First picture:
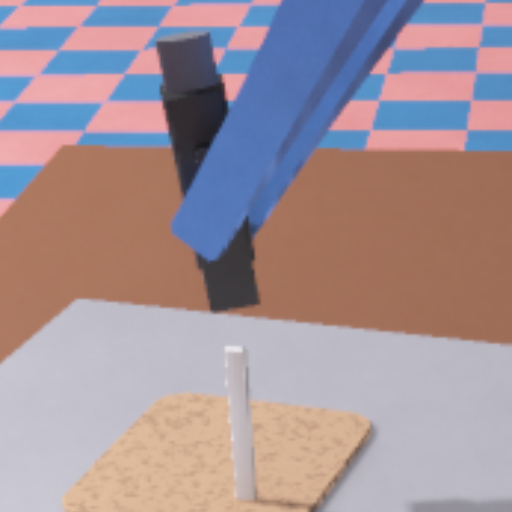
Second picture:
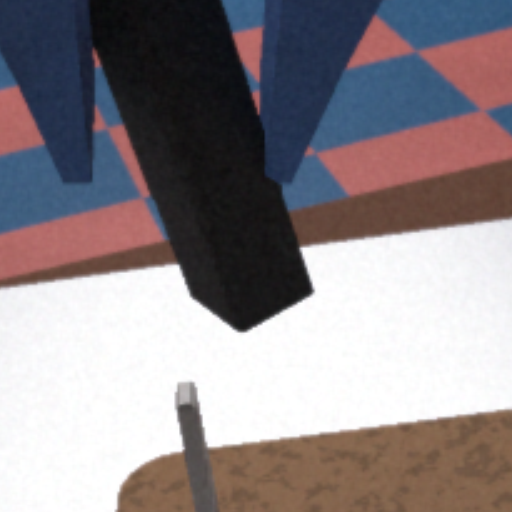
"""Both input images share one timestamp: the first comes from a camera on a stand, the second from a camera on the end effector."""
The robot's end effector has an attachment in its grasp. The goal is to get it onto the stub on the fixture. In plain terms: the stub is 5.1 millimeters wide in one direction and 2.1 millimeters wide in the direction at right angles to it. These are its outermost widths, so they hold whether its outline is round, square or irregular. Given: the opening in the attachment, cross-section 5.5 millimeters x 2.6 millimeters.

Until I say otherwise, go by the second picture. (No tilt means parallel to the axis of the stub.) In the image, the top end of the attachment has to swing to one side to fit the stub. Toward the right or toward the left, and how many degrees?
Toward the right, 9°

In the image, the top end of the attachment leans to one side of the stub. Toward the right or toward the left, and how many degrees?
Toward the left, 9°

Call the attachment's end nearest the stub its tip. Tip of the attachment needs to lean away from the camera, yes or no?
Yes

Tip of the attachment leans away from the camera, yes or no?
No

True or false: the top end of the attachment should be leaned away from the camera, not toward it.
False

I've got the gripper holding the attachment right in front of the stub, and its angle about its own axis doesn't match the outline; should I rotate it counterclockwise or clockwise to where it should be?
Rotate it 27° clockwise.

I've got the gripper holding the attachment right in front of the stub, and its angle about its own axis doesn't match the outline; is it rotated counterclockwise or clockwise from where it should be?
It's rotated 27° counterclockwise from where it should be.

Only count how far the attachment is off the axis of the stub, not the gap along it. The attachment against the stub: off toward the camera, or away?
away

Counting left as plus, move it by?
8.4 mm

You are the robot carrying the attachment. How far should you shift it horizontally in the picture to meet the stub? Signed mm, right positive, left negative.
-8.4 mm

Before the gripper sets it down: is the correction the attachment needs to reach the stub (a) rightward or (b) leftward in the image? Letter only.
b

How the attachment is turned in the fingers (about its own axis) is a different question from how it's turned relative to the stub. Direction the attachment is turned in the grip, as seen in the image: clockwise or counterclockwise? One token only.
counterclockwise

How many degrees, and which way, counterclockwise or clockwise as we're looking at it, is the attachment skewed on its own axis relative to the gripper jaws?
26 degrees counterclockwise
